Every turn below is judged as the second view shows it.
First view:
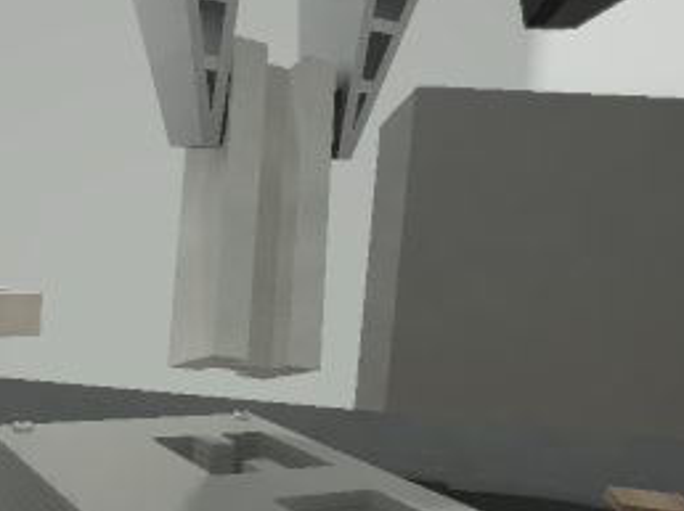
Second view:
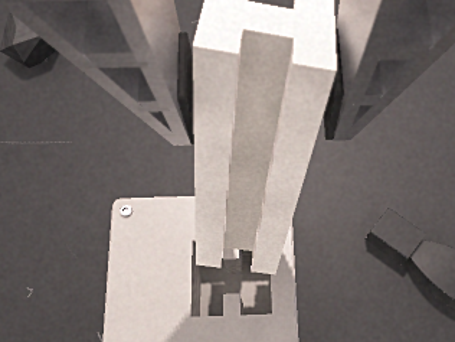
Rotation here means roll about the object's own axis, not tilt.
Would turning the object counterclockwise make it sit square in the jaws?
yes
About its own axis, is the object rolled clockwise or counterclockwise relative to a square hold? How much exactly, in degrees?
clockwise, 5°
